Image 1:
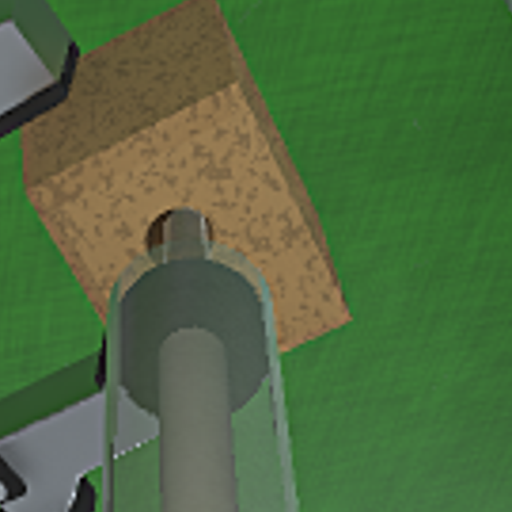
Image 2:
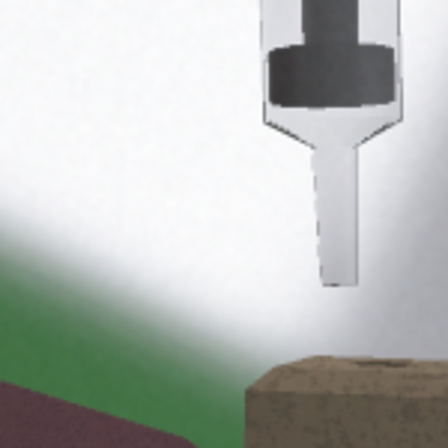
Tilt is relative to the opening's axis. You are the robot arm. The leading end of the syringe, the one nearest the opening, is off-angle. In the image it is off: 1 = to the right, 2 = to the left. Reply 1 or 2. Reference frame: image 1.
1
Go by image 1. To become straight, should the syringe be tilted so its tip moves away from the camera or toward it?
It should be tilted so its tip moves toward the camera.
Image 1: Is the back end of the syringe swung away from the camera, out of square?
No
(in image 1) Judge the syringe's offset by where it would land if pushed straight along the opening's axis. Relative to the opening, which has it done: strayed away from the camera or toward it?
toward
